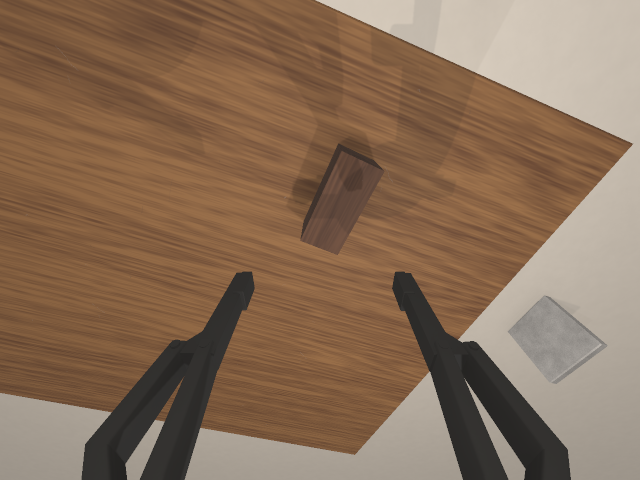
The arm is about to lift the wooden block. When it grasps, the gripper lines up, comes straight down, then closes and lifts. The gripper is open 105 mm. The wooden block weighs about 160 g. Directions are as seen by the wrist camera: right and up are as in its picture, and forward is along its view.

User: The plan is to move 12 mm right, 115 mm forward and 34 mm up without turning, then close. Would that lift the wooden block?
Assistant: Yes.

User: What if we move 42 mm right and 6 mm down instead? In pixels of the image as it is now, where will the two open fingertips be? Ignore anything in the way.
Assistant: (309, 287) and (449, 287)

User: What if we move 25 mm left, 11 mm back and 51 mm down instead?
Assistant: (214, 353) and (362, 354)

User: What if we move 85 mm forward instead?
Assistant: (274, 267) and (370, 267)

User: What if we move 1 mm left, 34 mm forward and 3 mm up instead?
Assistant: (262, 270) and (380, 270)

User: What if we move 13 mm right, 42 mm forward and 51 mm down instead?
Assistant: (280, 327) and (393, 327)

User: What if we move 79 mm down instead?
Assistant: (253, 385) and (393, 386)

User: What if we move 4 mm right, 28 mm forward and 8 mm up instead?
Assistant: (267, 265) and (388, 265)

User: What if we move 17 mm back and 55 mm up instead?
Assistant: (246, 204) and (400, 203)
